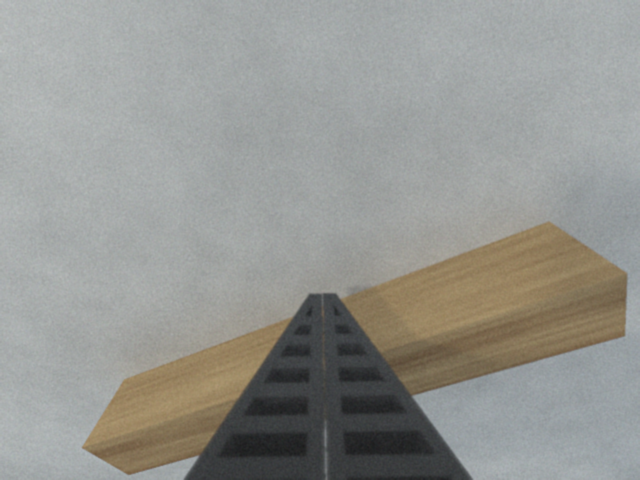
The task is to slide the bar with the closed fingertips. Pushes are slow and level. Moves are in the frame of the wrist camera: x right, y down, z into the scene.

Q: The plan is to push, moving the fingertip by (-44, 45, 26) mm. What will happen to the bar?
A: It slides, and turns counterclockwise by about 10° (seen from above).
